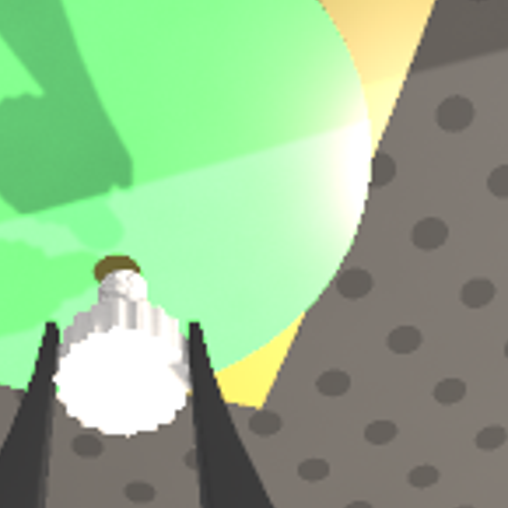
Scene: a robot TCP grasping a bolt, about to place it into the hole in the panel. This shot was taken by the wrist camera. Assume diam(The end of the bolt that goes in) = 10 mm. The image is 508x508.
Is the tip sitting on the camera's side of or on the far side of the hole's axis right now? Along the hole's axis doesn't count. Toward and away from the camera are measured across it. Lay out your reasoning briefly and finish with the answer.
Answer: Tip at (123, 289), hole at (117, 274)
Gap along the axis ≈ 11.8 mm
Pushed straight in, it lands at (124, 257)
Its miss has a component of 17.1 px towards the camera
Scale that way ≈ 3.86 px/mm
Offset = 17.1 / 3.86 = 4.4 mm
Answer: Camera's side

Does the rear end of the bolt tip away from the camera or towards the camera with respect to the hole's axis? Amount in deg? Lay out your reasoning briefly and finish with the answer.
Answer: Tip at (123, 289)
30 mm back along its center line: (123, 376)
If it were straight, that would be at (118, 384)
The difference has a component of 7.8 px towards the camera
At about 4.23 px/mm, that's 7.8 / 4.23 = 1.8 mm
Its rear end leans asin(1.8 / 30) = 3° that way, so its tip points away from the camera
Answer: Towards, 3°
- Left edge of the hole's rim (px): (93, 272)
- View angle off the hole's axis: 34°
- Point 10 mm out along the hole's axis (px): (115, 301)
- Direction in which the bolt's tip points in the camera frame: [0.00, -0.31, 0.95]
